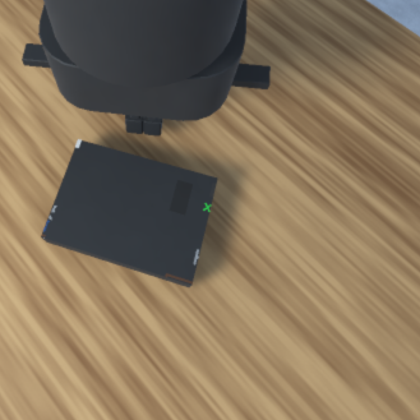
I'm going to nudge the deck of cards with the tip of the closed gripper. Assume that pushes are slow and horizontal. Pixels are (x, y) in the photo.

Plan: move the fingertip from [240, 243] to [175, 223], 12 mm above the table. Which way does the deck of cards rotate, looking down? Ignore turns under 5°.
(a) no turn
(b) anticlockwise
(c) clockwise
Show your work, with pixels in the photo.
In the photo, it goes mostly left.
The center of mass is at [131, 210].
The push's line passes through the center of mass.
Pushing left, through the center of mass, slides it with almost no turn.
Answer: a
